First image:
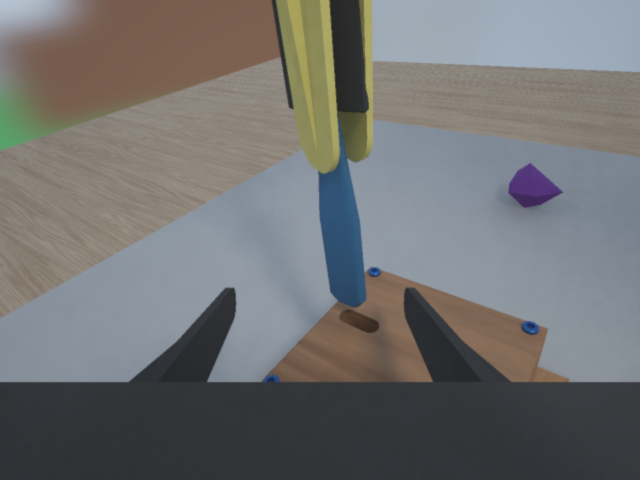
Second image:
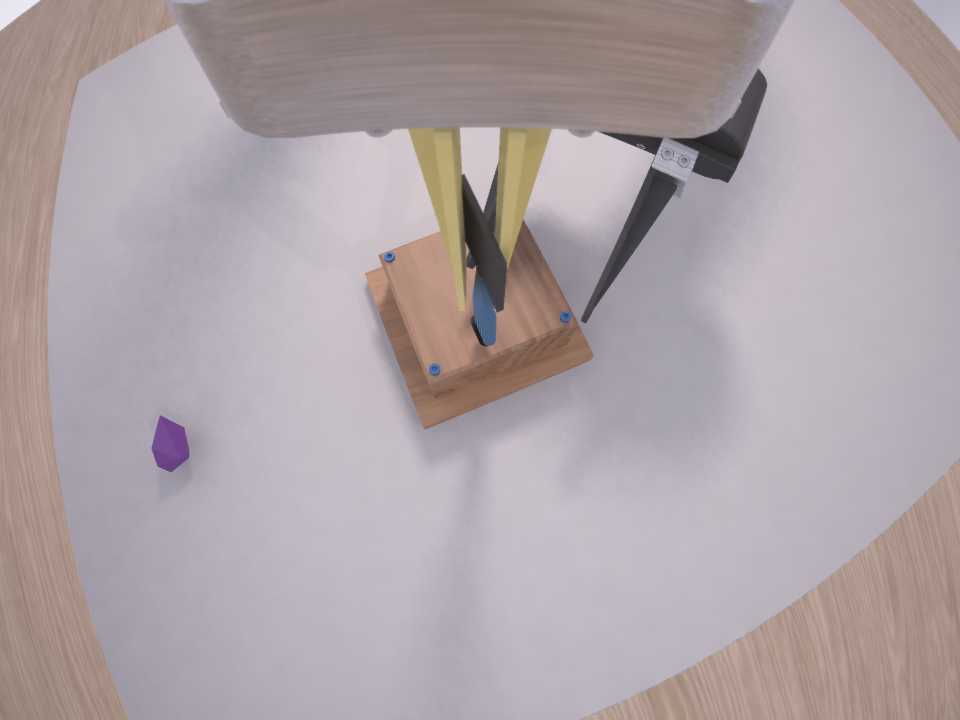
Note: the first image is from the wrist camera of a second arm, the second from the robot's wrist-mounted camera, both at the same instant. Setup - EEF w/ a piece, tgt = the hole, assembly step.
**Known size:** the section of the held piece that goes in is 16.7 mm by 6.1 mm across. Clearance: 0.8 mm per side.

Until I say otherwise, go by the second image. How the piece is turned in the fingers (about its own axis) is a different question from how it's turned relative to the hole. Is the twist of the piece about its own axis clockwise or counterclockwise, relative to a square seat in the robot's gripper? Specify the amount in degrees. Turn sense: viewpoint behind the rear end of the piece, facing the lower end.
22° counterclockwise

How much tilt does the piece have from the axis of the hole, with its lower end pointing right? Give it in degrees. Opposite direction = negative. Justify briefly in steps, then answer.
Lower end at (485, 332)
50 mm back along its center line: (484, 298)
If it were straight, that would be at (486, 290)
The difference has a component of 2.6 px left
At about 2.55 px/mm, that's 2.6 / 2.55 = 1.0 mm
Its rear end leans asin(1.0 / 50) = 1° that way, so its lower end points right
Final answer: +1

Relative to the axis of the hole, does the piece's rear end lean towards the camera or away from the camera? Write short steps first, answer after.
If it were straight, the piece would be seen about 19° from end-on
It's seen about 15° from end-on
Its rear end leans 19 - 15 = 4° towards the camera, so its lower end points away from the camera
Final answer: Towards

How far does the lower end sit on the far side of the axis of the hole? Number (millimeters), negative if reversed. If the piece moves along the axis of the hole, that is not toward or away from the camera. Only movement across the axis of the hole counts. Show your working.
The second image: lower end at (485, 332), hole at (481, 330)
The first image: lower end at (348, 302), hole at (358, 320)
Let g be the gap along the axis, d the offset away from the second image's camera, and s the offset to the right in the second image
s ≈ 1.7 mm
In the second image it looks -1.0 mm out along the axis: 0.33 g + 0.94 d - 0.01 s = -1.0
In the first image it looks 7.7 mm out along the axis: 0.7 g - 0.62 d - 0.36 s = 7.7
Solving: g = 8.4 mm, d = -4.0 mm
Final answer: -4.0
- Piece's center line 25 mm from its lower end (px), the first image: (342, 250)
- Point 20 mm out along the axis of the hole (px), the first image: (356, 284)
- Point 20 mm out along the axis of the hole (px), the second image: (482, 315)
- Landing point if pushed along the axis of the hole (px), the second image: (485, 337)
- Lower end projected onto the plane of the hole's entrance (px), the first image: (350, 316)

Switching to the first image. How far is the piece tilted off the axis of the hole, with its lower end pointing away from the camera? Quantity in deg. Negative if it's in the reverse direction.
-4

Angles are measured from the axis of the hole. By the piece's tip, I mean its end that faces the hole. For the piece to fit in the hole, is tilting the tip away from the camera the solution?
Yes
